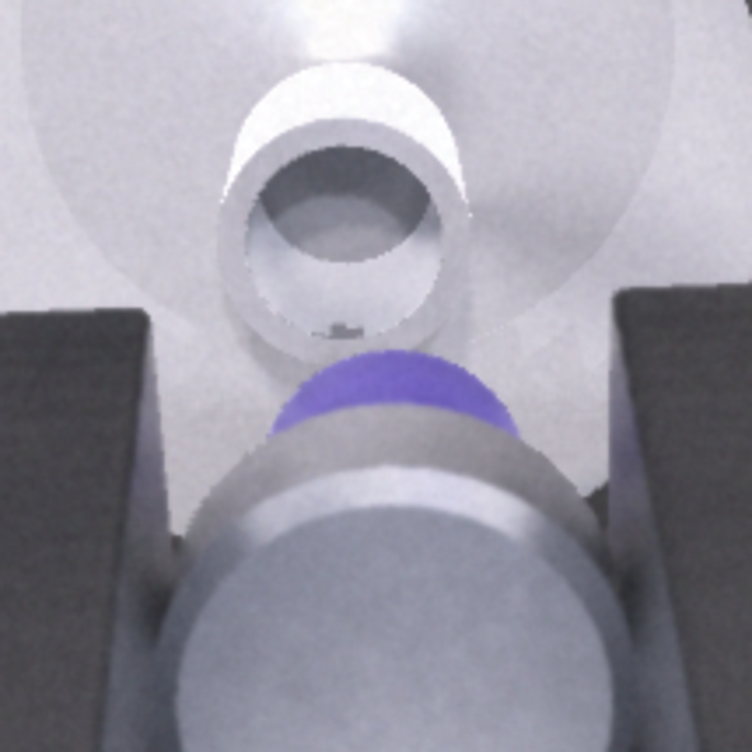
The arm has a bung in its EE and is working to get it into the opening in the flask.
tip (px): [394, 476]
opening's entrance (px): [344, 243]
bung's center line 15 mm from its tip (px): [394, 612]
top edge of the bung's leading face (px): [394, 350]
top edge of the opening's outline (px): [344, 145]
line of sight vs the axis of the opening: 13°
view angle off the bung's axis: 20°
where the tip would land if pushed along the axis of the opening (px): [381, 204]

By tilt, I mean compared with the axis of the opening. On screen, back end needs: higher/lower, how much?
Higher, 3°

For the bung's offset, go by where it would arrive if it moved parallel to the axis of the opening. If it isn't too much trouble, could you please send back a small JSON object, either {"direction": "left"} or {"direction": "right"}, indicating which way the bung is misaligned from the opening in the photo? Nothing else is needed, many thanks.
{"direction": "right"}

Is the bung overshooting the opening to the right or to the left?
right

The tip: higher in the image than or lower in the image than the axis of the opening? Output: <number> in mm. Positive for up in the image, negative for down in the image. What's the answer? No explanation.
2.7

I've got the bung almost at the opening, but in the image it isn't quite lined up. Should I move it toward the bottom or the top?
bottom

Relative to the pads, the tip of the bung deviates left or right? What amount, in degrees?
1° right
